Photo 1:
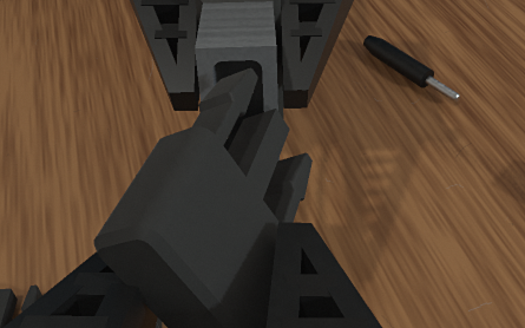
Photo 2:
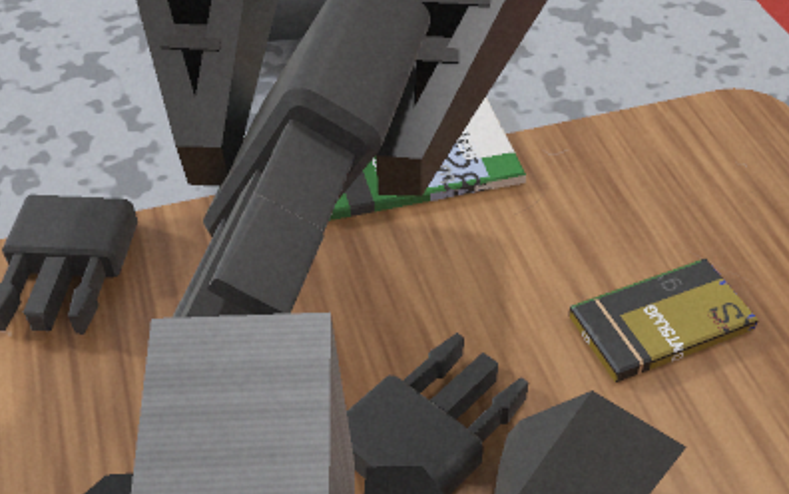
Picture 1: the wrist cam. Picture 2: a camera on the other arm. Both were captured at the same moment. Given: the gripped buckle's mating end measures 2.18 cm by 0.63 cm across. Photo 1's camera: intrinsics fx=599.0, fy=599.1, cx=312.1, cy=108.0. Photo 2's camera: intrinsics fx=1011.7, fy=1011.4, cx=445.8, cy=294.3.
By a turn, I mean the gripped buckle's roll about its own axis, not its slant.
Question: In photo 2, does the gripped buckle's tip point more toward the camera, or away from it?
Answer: Toward
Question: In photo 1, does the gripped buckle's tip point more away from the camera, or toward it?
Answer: Away
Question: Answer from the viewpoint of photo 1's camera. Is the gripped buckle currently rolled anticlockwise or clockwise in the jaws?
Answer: Anticlockwise
